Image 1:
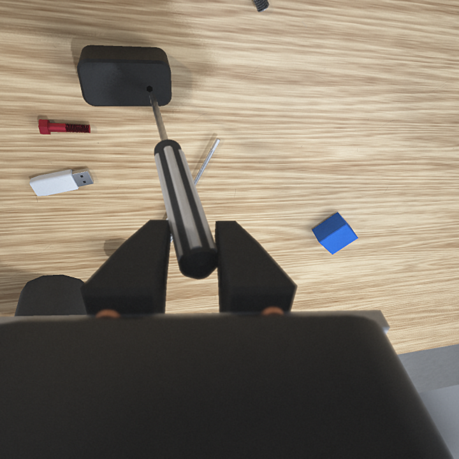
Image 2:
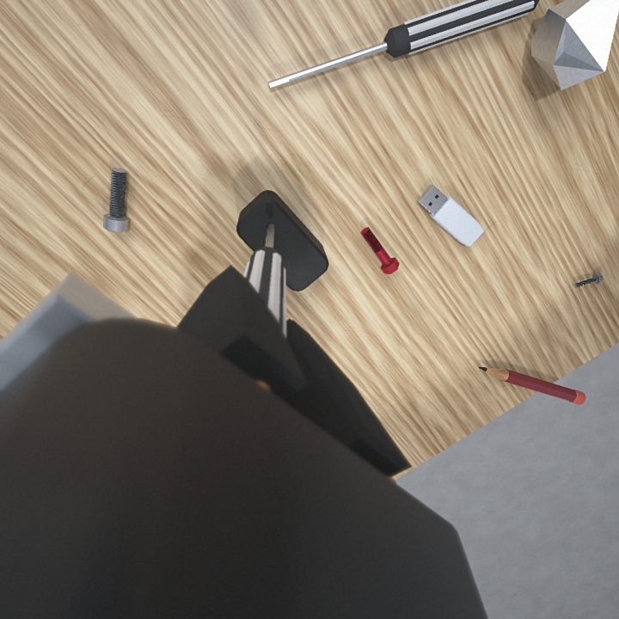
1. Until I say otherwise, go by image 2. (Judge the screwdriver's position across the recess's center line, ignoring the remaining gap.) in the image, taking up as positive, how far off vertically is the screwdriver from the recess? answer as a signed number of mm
+1.8 mm

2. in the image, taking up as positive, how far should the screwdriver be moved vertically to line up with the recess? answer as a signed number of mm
-1.8 mm

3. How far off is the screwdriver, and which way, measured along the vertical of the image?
1.8 mm toward the top

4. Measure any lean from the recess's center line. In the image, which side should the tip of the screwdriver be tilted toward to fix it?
Left

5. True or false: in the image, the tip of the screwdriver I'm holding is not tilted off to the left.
True

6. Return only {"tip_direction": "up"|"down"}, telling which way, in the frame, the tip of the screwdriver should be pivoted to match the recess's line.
{"tip_direction": "up"}
